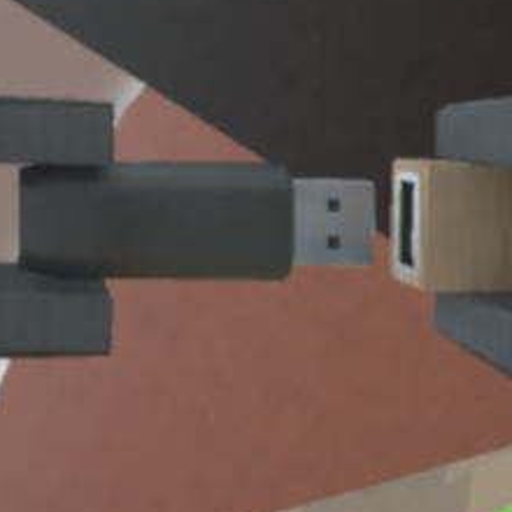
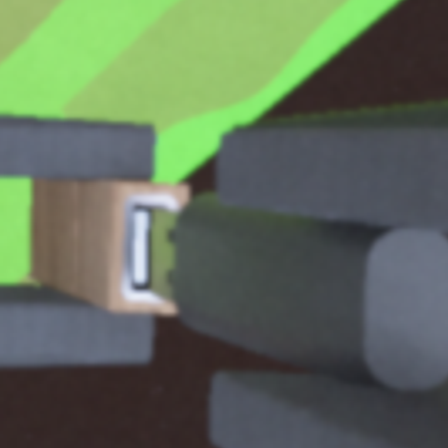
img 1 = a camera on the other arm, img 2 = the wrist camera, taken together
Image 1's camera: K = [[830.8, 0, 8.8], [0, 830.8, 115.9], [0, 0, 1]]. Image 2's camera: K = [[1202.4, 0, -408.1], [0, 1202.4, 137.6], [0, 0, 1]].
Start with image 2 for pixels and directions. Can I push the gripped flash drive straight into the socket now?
Yes. It's lined up and straight, so guide it straight in.
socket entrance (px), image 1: (407, 223)
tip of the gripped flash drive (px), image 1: (367, 222)
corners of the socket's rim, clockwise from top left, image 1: (400, 178), (416, 181), (414, 269), (399, 262)
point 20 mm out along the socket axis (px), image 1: (268, 221)
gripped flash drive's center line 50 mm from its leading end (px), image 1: (21, 218)
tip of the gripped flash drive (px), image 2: (167, 252)
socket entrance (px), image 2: (149, 247)
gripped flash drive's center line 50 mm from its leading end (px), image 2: (410, 308)
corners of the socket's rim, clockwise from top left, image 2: (132, 202), (168, 203), (166, 293), (130, 292)
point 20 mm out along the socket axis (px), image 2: (219, 264)
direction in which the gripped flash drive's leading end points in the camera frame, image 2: [0.03, -0.01, 1.00]
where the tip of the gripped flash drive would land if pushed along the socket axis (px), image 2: (149, 247)
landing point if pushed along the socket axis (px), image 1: (407, 223)
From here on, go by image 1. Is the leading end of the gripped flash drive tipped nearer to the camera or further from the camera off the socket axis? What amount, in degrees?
0°
